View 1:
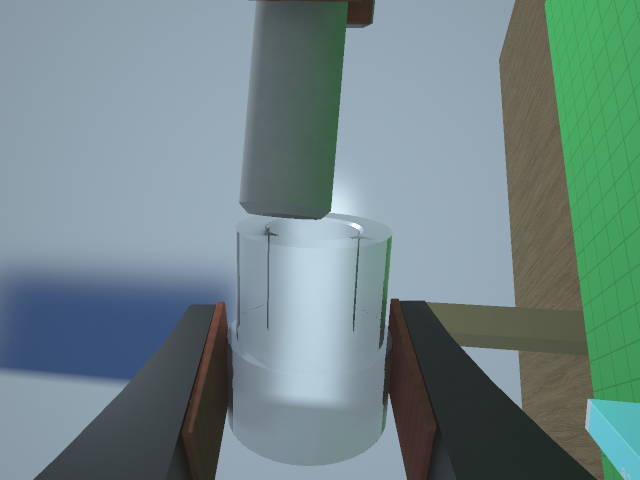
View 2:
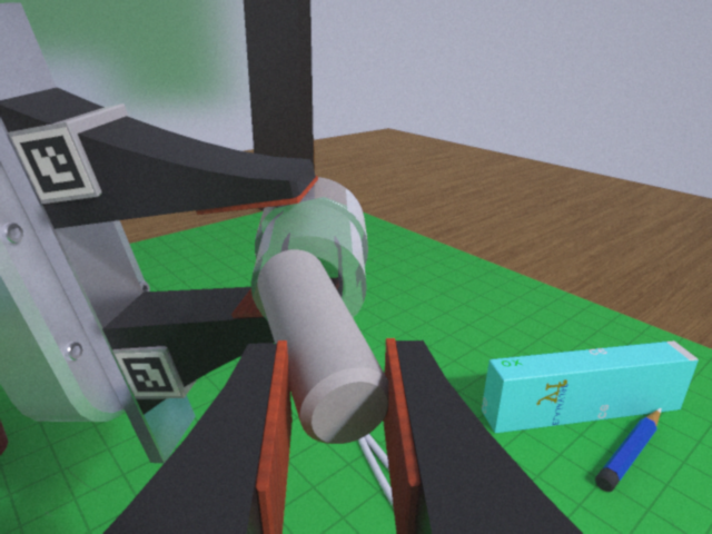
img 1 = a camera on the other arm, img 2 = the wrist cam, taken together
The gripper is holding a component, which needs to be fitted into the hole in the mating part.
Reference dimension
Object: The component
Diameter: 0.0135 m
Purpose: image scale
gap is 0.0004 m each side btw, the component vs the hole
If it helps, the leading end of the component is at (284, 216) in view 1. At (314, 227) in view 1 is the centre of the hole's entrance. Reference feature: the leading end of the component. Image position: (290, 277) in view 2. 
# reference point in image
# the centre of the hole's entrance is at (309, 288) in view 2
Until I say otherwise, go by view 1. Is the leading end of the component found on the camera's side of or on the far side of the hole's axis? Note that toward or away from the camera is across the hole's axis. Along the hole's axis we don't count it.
Camera's side
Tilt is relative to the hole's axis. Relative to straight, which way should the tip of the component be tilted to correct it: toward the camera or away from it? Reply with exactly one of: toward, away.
away
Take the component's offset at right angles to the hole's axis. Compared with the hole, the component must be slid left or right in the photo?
Right
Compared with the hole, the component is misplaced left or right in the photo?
Left
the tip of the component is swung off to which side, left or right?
left
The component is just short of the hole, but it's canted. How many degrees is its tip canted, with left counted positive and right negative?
+3°
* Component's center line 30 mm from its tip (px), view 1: (301, 13)
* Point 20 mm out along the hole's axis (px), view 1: (319, 91)
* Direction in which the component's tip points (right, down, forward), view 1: [-0.08, 1.00, -0.01]
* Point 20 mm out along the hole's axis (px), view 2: (305, 346)
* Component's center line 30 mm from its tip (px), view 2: (331, 370)
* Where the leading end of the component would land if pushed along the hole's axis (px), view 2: (291, 272)
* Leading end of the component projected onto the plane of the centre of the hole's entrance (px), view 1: (284, 230)
